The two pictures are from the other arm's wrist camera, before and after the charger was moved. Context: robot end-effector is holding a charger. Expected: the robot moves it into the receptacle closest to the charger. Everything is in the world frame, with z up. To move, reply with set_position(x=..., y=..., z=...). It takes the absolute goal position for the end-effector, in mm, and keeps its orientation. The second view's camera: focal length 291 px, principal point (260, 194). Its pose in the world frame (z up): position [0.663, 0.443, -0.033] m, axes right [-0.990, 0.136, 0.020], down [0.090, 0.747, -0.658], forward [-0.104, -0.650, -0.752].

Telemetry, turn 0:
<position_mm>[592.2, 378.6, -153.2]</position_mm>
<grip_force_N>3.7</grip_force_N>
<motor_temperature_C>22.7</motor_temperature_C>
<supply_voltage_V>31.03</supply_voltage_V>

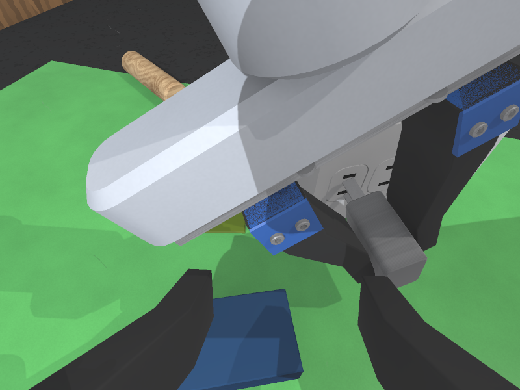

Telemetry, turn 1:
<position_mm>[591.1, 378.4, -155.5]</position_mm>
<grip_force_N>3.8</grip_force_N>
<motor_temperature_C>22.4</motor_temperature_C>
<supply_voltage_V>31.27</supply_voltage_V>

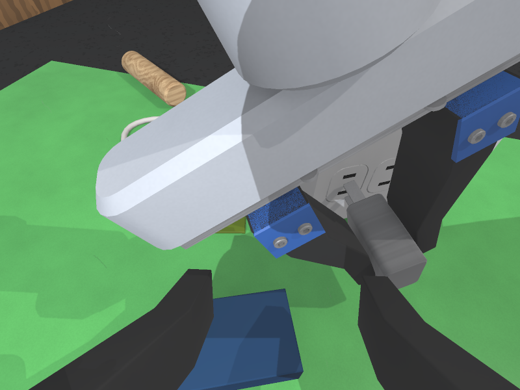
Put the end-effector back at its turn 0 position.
set_position(x=592.2, y=378.6, z=-153.2)
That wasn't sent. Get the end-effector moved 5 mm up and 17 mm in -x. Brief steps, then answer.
Now at [591.1, 378.4, -155.5]
Move by [-17.0, 0.0, 5.0]
x: 591.1 - 17.0 = 574.1
y: 378.4 + 0.0 = 378.4
z: -155.5 + 5.0 = -150.5
=> set_position(x=574.1, y=378.4, z=-150.5)
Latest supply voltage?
31.27 V
